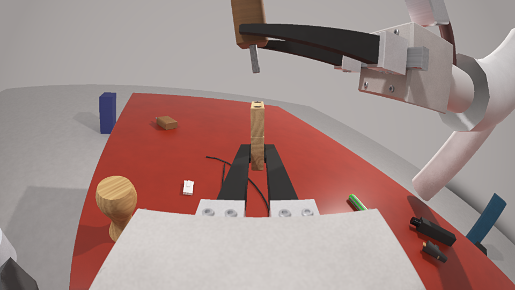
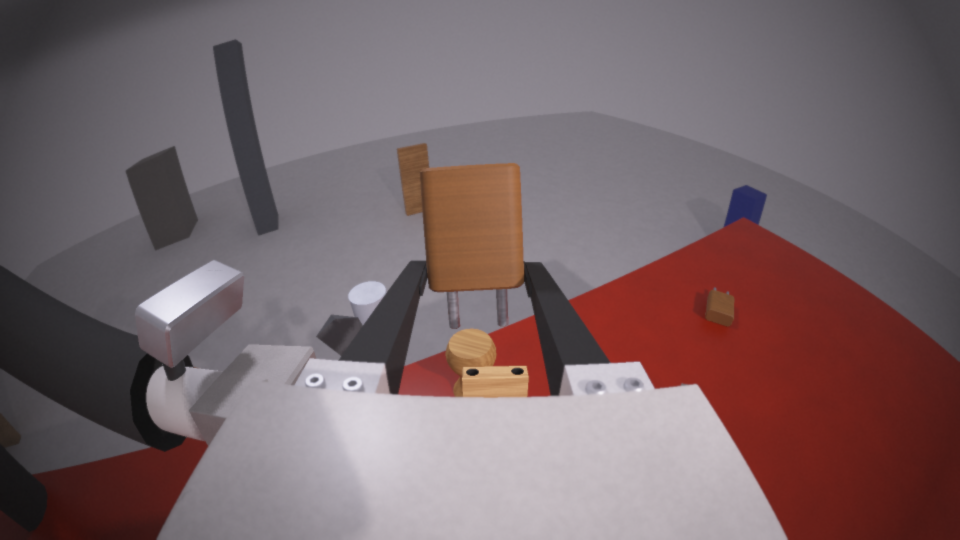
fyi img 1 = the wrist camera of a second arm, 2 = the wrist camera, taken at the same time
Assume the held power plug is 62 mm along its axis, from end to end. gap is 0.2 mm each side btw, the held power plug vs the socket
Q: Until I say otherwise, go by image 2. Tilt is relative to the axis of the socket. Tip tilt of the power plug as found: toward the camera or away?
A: As found, the tip is tilted 7° toward the camera.
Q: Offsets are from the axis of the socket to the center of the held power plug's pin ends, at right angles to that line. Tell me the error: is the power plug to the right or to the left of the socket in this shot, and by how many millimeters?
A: To the left, 6.6 millimeters
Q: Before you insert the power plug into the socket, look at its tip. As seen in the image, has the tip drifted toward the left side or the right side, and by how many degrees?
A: The right side, 3 degrees
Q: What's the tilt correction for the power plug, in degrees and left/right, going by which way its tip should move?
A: 3° left
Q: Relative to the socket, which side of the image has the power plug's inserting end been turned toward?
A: Right
